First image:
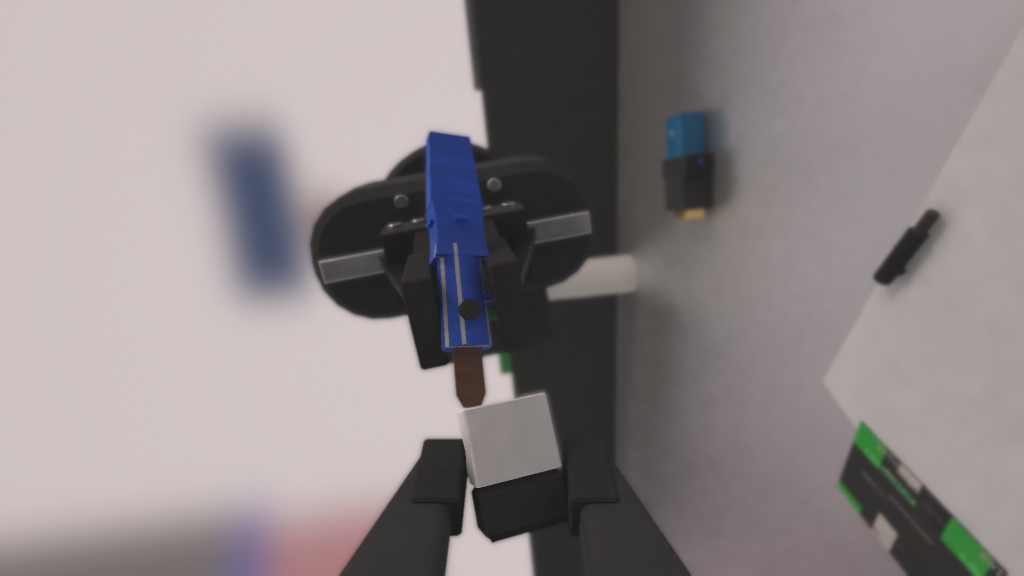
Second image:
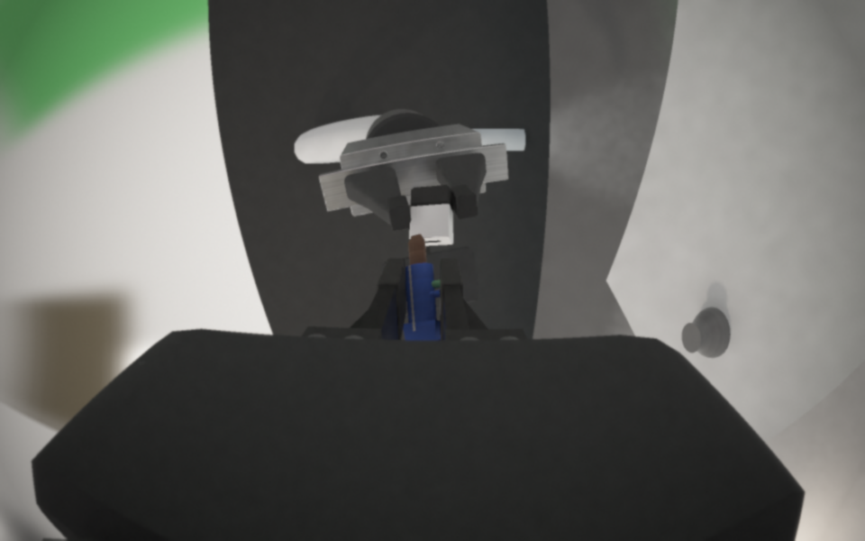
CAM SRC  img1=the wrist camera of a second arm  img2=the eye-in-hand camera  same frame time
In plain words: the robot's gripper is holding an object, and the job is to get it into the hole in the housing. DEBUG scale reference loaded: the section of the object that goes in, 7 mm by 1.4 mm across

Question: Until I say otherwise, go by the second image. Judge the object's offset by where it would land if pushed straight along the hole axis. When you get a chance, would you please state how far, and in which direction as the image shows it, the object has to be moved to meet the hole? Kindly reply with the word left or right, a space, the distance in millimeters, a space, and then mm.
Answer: right 6.4 mm
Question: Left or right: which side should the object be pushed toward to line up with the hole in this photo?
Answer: right
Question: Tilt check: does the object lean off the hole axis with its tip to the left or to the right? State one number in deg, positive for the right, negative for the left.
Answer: -5.0
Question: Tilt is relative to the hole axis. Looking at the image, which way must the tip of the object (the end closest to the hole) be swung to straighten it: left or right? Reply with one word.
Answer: right
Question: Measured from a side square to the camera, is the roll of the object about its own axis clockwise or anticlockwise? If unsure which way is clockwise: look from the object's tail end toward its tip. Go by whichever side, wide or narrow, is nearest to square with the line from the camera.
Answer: anticlockwise
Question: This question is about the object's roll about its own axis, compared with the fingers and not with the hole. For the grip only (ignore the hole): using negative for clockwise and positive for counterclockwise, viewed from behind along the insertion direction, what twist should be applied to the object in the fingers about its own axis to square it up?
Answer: -21.6°
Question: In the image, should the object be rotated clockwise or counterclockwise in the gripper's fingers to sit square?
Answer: clockwise
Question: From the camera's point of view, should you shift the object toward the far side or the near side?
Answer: The far side
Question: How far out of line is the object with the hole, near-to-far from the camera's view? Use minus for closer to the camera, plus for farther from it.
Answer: -9.4 mm
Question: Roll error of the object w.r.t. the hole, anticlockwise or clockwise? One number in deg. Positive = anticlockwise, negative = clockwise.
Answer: 10.6
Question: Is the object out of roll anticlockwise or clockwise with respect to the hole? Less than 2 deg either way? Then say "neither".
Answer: anticlockwise
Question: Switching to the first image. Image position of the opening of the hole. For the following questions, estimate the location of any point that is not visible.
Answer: (499, 401)
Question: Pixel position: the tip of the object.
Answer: (472, 407)
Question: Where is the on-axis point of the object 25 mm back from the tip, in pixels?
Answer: (462, 299)
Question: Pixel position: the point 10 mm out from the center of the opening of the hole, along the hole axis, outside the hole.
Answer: (490, 353)
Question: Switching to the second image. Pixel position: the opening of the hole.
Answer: (431, 241)
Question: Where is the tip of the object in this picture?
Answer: (416, 235)
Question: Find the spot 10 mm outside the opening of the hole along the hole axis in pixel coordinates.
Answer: (431, 264)
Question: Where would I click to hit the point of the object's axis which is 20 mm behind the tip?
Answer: (419, 284)
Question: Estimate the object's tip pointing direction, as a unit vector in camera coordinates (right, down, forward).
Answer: [-0.08, -0.95, 0.30]
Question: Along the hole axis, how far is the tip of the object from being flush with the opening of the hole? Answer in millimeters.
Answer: 0.3 mm
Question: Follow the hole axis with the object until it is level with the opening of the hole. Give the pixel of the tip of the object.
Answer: (416, 234)
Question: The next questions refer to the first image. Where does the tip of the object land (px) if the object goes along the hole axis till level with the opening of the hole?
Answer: (472, 408)
